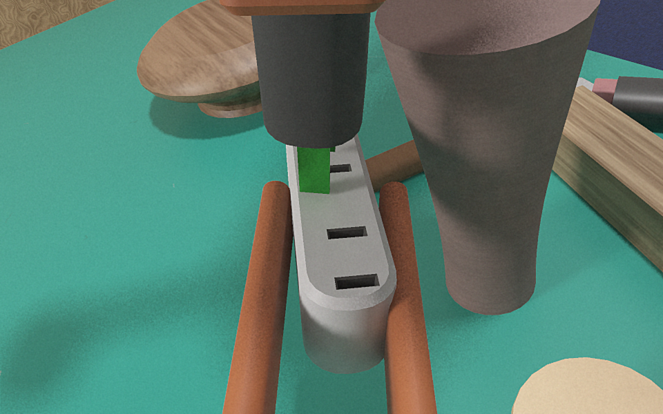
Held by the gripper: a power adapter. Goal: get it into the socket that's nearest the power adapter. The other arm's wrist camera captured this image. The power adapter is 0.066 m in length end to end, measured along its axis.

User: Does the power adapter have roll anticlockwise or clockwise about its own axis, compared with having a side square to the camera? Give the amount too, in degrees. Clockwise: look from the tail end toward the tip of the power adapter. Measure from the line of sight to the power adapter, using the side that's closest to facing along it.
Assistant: clockwise, 7.4°

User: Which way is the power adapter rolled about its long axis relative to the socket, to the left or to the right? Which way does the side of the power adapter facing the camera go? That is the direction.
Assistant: left

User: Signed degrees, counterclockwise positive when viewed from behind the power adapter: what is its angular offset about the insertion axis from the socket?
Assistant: -12.4

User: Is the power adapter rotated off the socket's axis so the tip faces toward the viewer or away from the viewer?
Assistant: away

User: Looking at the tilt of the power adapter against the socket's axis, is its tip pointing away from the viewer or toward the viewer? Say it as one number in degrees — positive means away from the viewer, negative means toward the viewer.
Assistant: +9.5

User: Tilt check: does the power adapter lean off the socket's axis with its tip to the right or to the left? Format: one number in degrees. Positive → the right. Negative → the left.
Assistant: -0.5

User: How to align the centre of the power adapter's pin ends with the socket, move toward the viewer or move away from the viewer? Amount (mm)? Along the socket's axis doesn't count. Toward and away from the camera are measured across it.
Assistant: away, 8 mm

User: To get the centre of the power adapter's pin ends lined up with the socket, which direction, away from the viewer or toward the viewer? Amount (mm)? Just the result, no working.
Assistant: away, 8 mm
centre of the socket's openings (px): (330, 152)
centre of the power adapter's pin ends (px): (318, 170)
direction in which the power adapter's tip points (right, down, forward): [-0.01, 0.64, 0.77]
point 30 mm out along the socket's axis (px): (329, 26)
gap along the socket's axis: 1 mm
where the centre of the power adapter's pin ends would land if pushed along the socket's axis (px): (318, 174)
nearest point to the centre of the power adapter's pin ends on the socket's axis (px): (330, 148)
